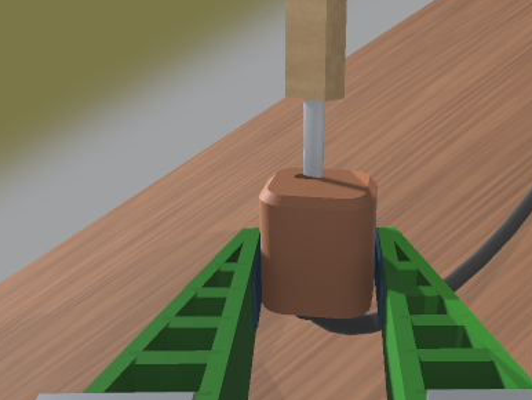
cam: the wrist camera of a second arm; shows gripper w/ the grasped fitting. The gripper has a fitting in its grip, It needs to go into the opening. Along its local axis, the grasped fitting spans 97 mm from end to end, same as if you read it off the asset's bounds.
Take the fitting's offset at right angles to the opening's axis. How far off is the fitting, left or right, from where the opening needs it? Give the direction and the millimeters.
1.0 mm right

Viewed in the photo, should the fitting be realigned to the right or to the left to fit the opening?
Left

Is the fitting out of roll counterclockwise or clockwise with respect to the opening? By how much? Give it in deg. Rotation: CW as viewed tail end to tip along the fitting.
Hard to tell from this view: somewhere between 54.0° clockwise and 24.0° clockwise. I'd look again from closer, or from another side.

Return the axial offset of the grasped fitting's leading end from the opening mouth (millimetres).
0.3

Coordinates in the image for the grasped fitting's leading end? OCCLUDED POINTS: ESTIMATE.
(313, 175)

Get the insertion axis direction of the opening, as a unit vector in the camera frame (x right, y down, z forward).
[-0.02, 0.94, 0.35]

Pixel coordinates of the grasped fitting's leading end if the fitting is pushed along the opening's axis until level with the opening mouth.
(313, 176)

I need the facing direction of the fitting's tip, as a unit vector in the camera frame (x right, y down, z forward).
[-0.03, 0.97, 0.26]

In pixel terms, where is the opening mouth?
(307, 176)

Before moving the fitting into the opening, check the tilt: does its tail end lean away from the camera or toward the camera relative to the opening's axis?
away

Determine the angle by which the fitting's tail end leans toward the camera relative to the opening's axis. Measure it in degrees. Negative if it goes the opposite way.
-5.7
